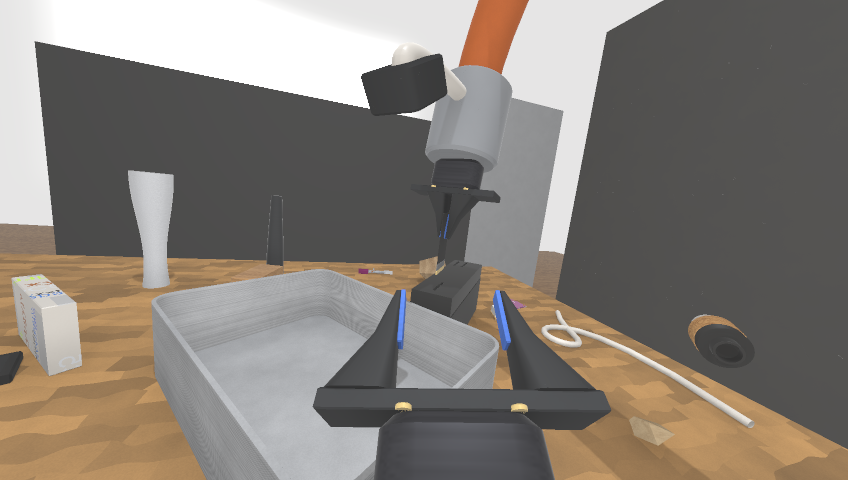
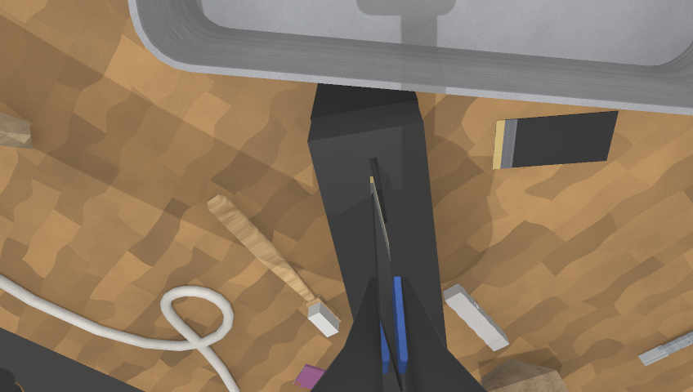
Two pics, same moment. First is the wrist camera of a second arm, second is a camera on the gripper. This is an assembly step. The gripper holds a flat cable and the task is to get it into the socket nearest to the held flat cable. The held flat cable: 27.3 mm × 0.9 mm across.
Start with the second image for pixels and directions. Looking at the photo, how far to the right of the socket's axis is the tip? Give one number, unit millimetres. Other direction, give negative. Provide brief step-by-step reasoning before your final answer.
Tip at [379, 211], socket at [378, 192]
Gap along the axis ≈ 15.7 mm
Pushed straight in, it lands at [377, 187]
Its miss has a component of 0.8 px left
Scale that way ≈ 2.74 px/mm
Offset = 0.8 / 2.74 = 0.3 mm
So: -0.3
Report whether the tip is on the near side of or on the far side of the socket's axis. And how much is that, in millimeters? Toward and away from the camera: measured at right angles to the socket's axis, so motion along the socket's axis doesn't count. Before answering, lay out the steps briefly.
The second image: tip at [379, 211], socket at [378, 192]
The first image: tip at [439, 271], socket at [438, 286]
Let g be the gap along the axis, d the offset away from the second image's camera, and s the offset to the right in the second image
s ≈ -0.3 mm
In the second image it looks 6.2 mm out along the axis: 0.53 g + 0.85 d = 6.2
In the first image it looks 14.2 mm out along the axis: 0.95 g + 0.29 d + 0.11 s = 14.2
Solving: g = 15.8 mm, d = -2.5 mm
So: Near side, 2.5 mm
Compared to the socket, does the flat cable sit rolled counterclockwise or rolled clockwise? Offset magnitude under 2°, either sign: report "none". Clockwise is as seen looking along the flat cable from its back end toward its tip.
Counterclockwise
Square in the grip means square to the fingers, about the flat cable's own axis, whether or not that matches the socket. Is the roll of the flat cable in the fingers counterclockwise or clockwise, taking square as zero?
Counterclockwise
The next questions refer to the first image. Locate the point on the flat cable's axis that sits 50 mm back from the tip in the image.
[445, 221]
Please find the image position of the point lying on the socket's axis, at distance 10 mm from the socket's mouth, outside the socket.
[439, 276]
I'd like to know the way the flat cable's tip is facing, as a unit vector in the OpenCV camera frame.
[-0.11, 0.98, 0.16]
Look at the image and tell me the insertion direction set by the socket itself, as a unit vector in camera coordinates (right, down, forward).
[-0.11, 0.98, 0.16]
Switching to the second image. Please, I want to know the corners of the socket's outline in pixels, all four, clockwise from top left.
[369, 158], [376, 157], [387, 223], [381, 224]
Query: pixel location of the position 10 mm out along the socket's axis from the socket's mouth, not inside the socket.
[380, 207]
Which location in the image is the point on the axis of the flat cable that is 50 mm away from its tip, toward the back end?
[389, 327]
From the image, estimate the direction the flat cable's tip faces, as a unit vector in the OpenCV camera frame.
[0.02, -0.53, 0.85]
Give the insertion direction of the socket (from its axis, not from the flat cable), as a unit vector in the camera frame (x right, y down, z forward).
[0.02, -0.53, 0.85]
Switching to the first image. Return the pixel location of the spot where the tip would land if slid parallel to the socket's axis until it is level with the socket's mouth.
[437, 286]
